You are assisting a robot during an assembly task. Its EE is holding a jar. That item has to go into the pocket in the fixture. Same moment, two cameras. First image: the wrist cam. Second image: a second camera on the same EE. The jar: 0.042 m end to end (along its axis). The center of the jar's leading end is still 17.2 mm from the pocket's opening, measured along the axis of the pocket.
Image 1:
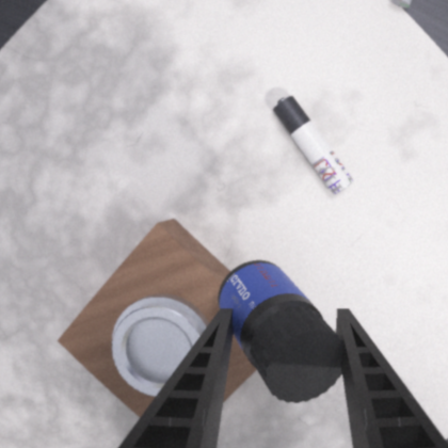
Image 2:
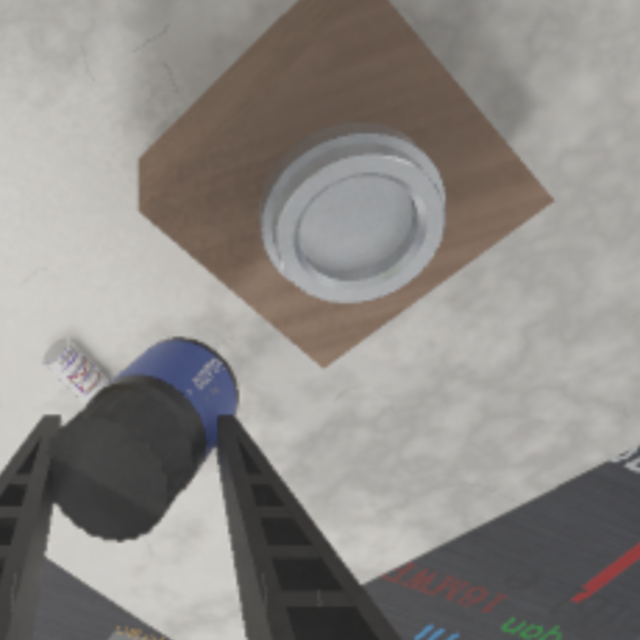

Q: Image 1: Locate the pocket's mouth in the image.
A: [157, 353]

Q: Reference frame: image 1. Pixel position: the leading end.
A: [251, 291]

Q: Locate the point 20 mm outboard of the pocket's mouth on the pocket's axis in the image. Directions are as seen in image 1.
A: [142, 372]

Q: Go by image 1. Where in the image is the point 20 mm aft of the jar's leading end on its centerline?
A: [274, 323]

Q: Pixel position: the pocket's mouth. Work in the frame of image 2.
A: [360, 234]

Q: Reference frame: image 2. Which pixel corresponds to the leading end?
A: [188, 386]

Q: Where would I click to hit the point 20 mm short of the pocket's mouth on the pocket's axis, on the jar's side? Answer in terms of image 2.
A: [386, 285]

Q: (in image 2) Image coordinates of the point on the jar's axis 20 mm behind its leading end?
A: [154, 424]

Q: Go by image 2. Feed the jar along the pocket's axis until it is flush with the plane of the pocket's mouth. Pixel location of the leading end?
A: [184, 338]

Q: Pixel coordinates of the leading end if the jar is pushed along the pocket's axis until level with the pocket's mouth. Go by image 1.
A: [254, 281]

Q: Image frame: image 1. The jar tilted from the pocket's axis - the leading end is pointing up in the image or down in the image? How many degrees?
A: 16° up

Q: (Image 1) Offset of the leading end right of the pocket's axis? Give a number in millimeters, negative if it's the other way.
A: 35.8

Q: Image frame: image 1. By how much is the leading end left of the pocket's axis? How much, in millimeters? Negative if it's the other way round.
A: -35.8

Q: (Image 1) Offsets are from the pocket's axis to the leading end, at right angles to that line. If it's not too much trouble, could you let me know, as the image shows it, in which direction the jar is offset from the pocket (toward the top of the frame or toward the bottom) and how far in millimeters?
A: Toward the top of the frame, 26.8 mm

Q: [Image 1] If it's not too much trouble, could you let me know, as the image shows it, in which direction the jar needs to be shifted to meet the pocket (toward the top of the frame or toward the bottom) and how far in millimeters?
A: Toward the bottom of the frame, 26.8 mm

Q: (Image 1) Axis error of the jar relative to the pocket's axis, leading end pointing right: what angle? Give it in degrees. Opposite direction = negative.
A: -22
